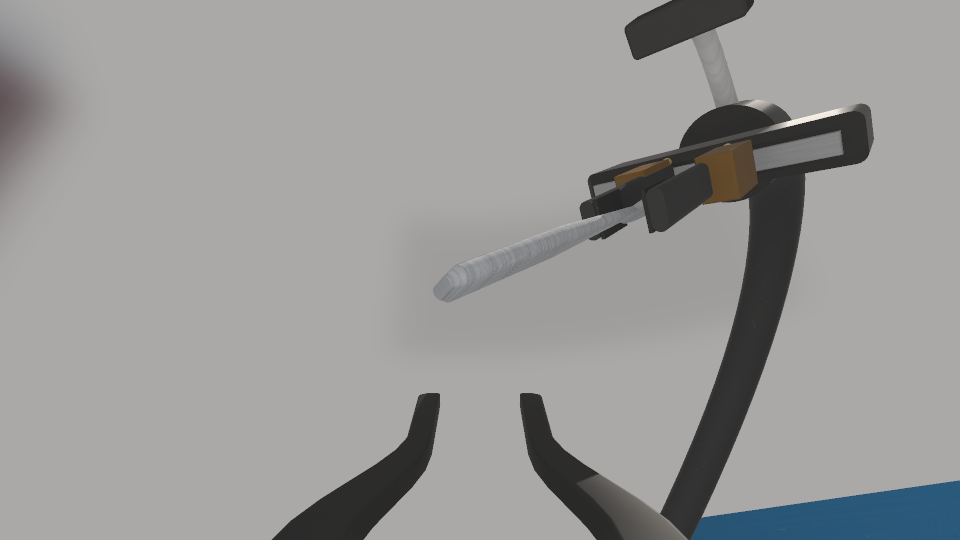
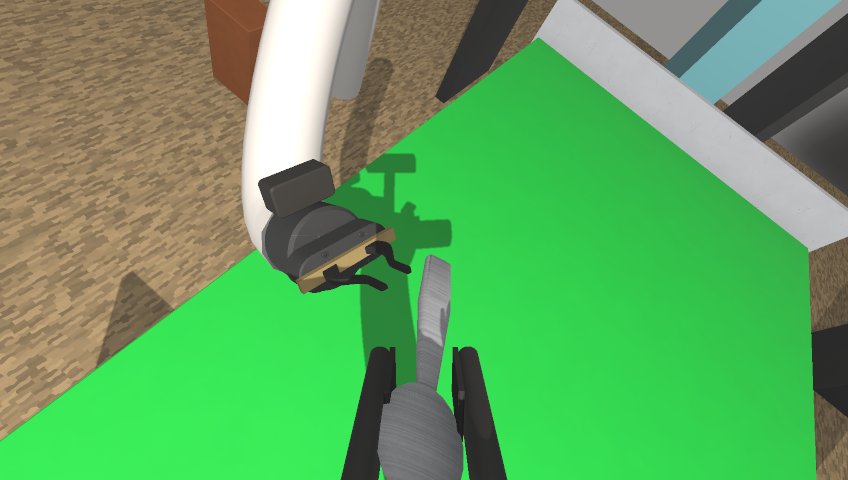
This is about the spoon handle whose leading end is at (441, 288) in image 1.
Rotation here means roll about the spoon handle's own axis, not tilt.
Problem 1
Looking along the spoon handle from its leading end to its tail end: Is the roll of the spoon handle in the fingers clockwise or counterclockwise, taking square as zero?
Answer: Counterclockwise
